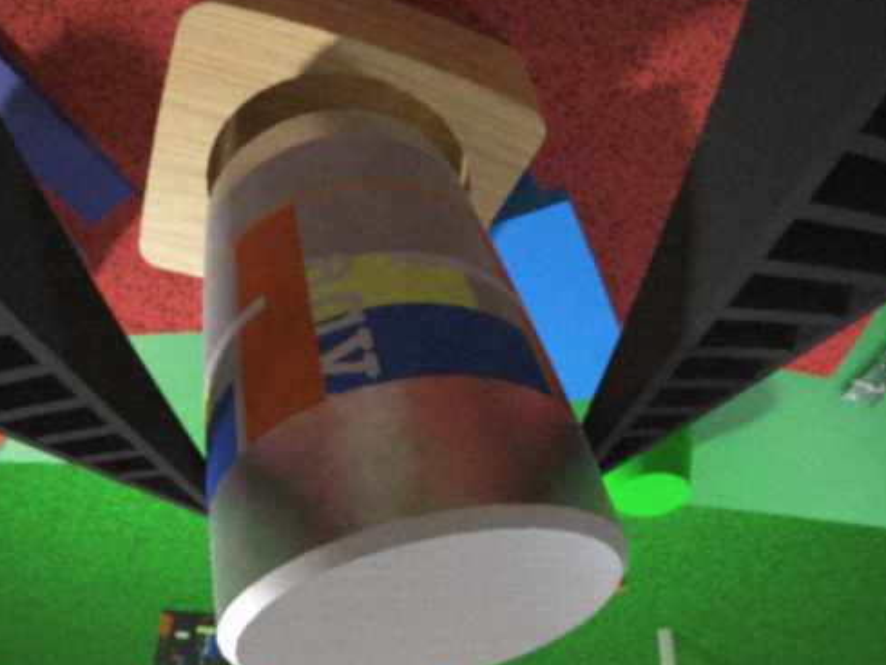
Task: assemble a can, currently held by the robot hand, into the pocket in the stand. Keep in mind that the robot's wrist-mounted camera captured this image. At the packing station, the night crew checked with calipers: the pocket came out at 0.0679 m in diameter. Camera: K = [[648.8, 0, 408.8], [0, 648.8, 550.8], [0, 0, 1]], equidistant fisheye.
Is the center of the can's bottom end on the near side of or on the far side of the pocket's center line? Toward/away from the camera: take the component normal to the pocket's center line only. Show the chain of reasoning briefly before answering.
Leading end at (333, 219), pocket at (335, 191)
Gap along the axis ≈ 8.9 mm
Pushed straight in, it lands at (338, 201)
Its miss has a component of 9.0 px to the far side
Scale that way ≈ 3.19 px/mm
Offset = 9.0 / 3.19 = 2.8 mm
So: far side

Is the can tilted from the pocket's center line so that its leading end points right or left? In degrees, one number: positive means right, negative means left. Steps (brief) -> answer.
Leading end at (333, 219)
50 mm back along its center line: (366, 355)
If it were straight, that would be at (305, 359)
The difference has a component of 59.2 px right
At about 5.09 px/mm, that's 59.2 / 5.09 = 11.6 mm
Its rear end leans asin(11.6 / 50) = 13° that way, so its leading end points left
So: -13

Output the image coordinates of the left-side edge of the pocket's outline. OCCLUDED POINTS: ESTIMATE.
(206, 171)

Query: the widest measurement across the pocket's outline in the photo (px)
264

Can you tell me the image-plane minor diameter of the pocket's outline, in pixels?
216

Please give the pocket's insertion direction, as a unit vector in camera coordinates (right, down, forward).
[0.03, -0.89, 0.46]

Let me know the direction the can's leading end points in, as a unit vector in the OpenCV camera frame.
[-0.21, -0.87, 0.45]

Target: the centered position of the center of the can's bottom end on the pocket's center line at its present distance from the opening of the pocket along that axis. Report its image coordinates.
(331, 209)

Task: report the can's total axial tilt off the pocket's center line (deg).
14
